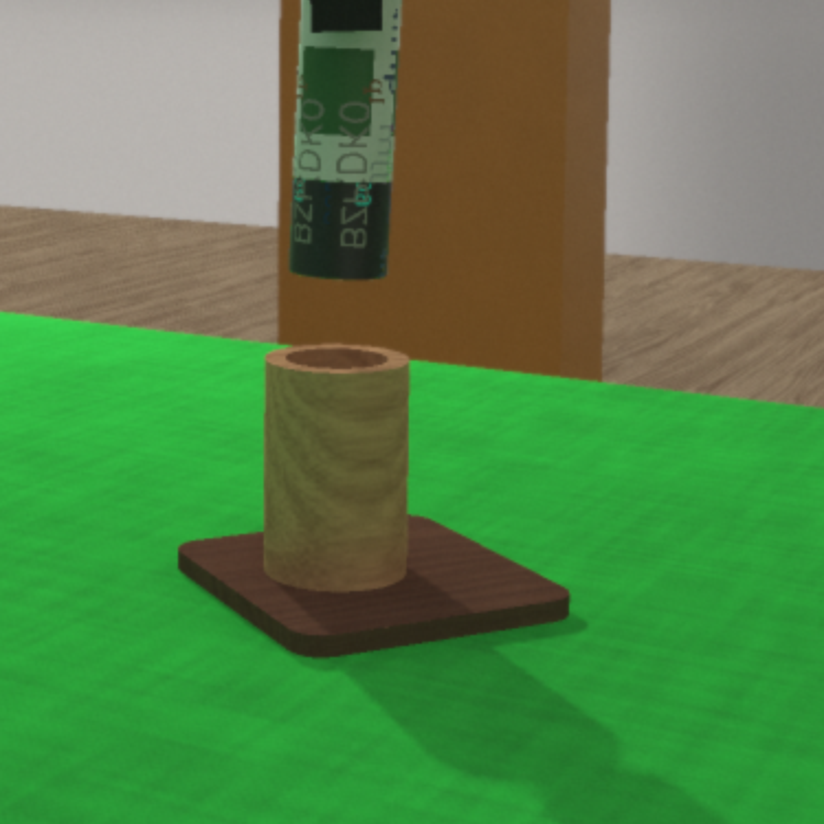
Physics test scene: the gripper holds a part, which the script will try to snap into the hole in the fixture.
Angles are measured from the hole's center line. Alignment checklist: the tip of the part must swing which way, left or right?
right

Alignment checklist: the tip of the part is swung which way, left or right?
left

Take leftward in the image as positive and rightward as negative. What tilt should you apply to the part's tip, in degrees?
-2°

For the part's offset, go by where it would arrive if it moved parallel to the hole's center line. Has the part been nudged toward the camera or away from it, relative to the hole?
Away from it
